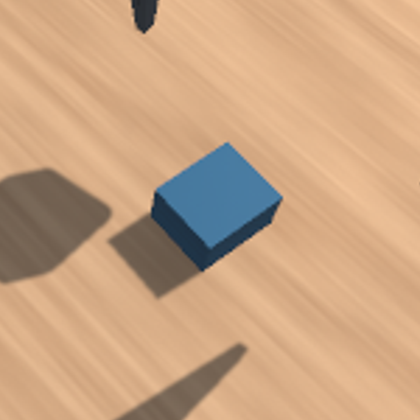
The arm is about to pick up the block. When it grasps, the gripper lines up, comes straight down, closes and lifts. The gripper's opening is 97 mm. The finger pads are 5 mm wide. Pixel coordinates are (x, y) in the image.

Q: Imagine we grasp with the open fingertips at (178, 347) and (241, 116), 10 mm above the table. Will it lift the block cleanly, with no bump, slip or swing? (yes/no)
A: yes
